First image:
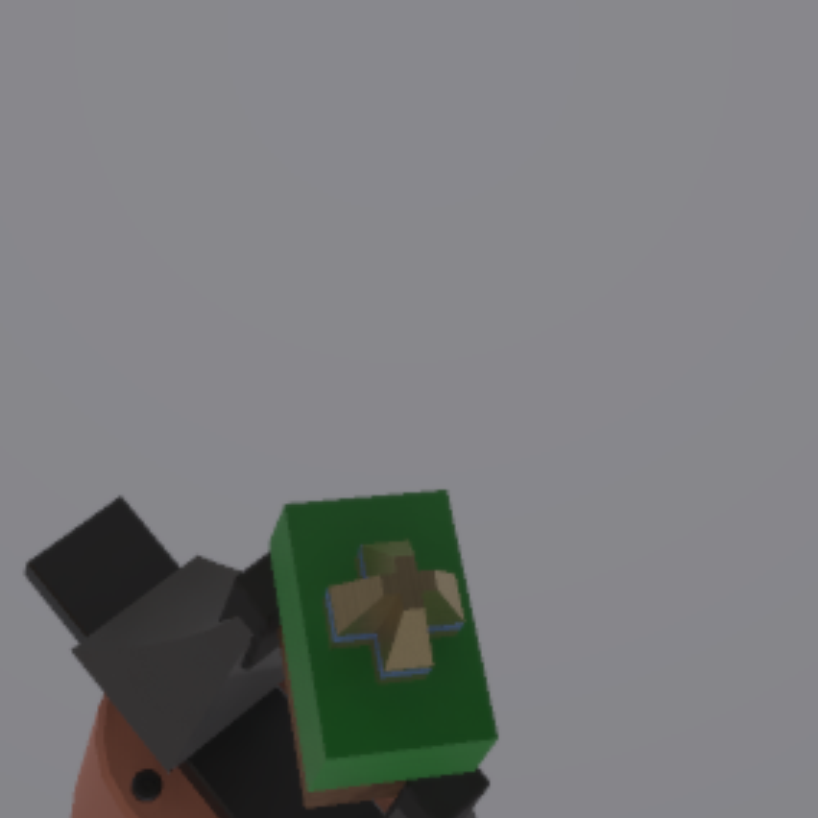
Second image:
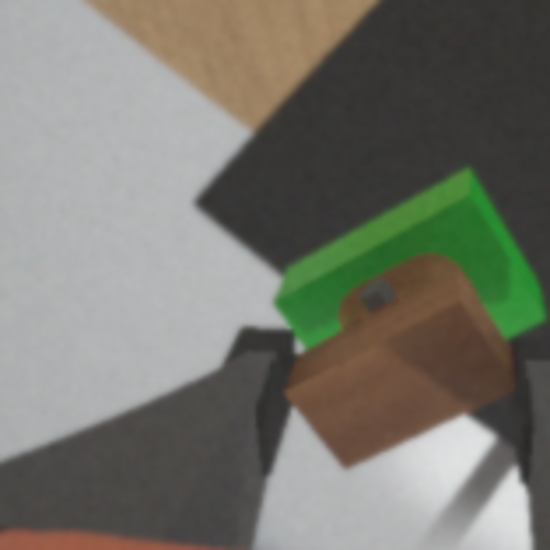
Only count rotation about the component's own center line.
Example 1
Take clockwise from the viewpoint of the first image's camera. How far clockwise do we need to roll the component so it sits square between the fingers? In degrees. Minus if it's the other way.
-32
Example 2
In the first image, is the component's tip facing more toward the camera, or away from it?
Toward
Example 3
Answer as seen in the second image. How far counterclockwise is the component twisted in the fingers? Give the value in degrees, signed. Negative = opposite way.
32
